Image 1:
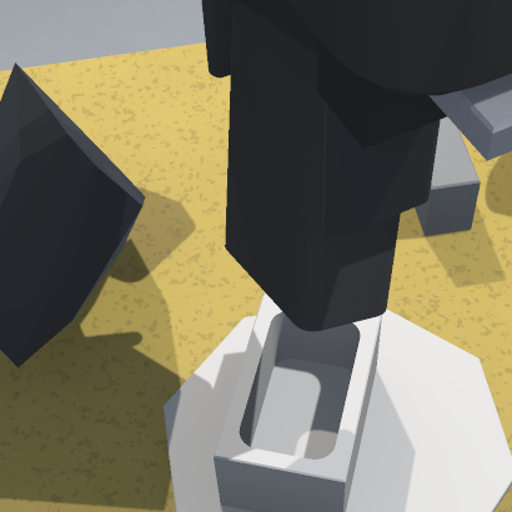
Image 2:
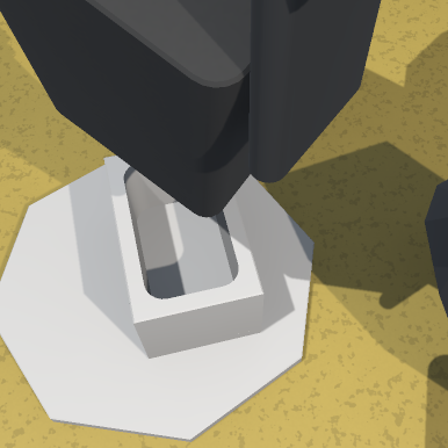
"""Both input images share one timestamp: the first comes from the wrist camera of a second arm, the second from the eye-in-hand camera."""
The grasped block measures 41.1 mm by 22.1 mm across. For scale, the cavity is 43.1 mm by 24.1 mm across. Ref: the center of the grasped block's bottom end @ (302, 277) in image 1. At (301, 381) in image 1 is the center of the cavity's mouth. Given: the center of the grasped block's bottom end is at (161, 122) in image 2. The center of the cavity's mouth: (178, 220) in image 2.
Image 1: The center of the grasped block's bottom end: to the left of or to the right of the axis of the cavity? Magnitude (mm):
Right, 0.3 mm

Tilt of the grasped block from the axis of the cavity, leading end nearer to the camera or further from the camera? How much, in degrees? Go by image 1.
Nearer, 19°

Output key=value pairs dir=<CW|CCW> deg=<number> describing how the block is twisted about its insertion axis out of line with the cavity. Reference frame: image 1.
dir=CCW deg=40

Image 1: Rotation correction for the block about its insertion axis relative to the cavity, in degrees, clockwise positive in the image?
+40

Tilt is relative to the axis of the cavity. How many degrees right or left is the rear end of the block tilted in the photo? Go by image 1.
4° right.

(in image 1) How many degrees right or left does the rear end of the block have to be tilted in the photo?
4° left.
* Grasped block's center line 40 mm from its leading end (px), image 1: (317, 105)
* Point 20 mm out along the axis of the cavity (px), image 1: (301, 335)
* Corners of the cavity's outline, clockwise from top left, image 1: (274, 307), (363, 323), (331, 463), (234, 444)
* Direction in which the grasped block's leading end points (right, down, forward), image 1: [-0.07, 0.80, 0.59]
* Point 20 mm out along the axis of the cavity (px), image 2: (170, 174)
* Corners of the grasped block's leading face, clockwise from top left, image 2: (114, 24), (272, 142), (209, 223), (47, 101)
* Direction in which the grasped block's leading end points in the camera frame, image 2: [-0.09, 0.13, 0.99]
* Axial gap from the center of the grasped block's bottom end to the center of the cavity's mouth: 39.4 mm
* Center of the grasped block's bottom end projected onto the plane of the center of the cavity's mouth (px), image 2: (180, 226)
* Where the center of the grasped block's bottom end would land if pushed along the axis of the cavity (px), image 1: (302, 375)

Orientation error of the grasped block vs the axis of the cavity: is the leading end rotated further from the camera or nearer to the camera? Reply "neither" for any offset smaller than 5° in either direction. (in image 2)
Further

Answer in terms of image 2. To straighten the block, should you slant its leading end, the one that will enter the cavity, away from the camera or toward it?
toward
